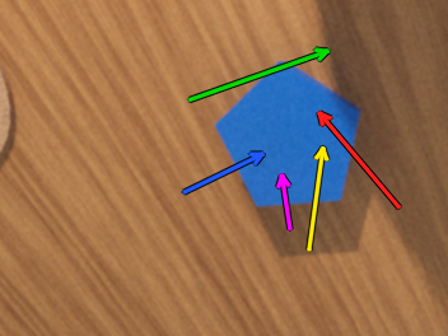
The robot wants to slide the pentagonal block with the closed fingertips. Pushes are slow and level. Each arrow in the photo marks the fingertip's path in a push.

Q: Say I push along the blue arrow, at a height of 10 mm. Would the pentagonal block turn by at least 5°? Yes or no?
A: No
